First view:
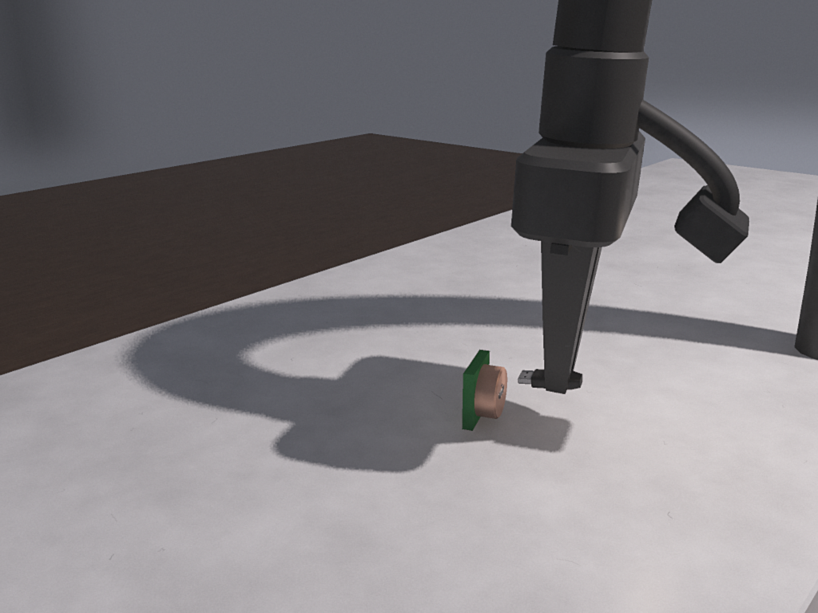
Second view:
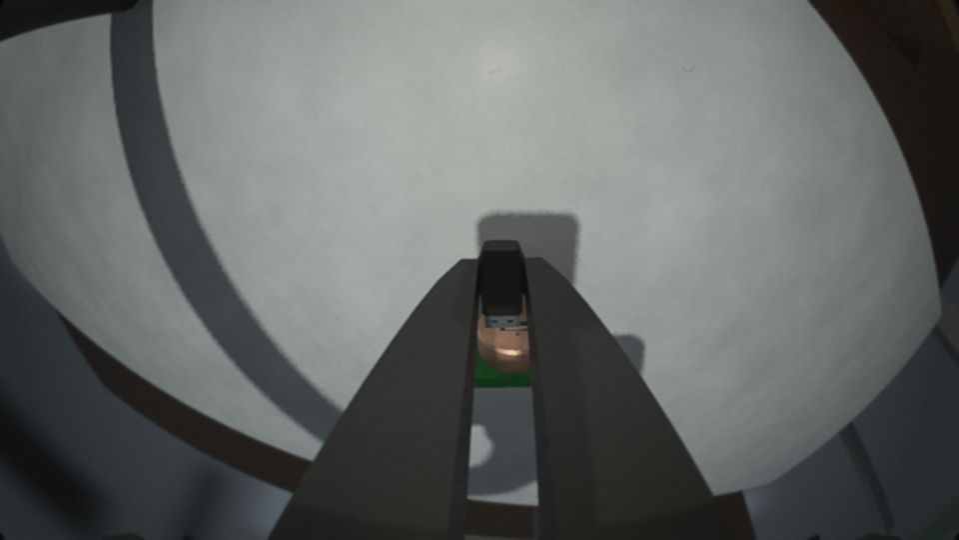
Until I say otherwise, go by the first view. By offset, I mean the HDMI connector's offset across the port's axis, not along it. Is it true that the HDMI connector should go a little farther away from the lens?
No
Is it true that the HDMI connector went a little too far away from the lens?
Yes
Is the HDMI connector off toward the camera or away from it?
away
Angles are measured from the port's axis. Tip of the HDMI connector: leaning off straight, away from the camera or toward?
Away
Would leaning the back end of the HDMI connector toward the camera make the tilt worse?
Yes
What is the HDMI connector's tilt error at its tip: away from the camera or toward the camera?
The tip is off by 3° away from the camera.
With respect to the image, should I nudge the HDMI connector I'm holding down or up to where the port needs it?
down
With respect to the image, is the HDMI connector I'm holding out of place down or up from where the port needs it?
up
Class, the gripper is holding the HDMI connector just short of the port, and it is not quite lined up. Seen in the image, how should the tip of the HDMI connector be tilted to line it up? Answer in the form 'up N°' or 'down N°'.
up 5°
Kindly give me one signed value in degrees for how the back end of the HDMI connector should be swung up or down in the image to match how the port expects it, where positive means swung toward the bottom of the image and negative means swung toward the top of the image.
+5°
